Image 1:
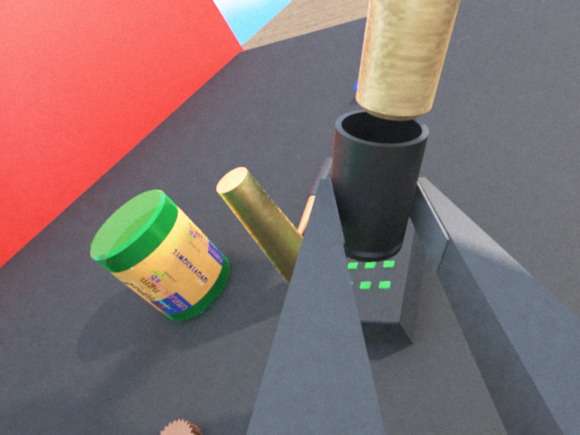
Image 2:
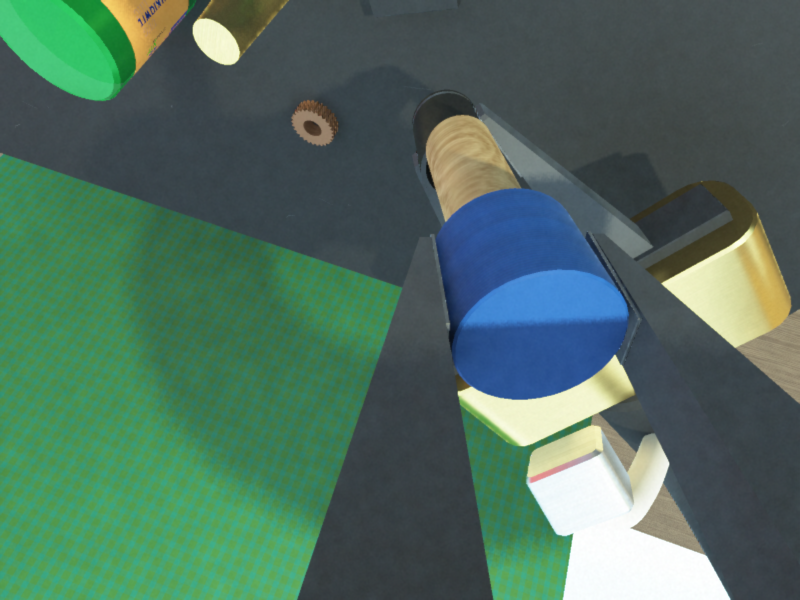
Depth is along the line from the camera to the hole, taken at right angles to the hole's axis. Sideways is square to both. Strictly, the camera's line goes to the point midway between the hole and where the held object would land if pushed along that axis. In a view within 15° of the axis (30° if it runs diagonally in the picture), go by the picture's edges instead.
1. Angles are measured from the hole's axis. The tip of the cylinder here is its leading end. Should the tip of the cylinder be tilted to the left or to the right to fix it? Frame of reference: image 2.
The tip should be tilted to the right.
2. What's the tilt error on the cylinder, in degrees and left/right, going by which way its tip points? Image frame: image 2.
2° left
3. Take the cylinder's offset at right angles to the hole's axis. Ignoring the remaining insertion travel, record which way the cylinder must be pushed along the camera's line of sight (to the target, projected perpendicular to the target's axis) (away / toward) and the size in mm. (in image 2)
Away, 8 mm
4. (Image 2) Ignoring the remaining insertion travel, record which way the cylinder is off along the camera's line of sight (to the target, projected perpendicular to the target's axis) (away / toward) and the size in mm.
Toward, 8 mm
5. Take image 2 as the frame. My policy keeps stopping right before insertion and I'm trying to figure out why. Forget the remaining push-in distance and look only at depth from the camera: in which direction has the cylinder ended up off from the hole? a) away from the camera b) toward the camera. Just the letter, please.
b
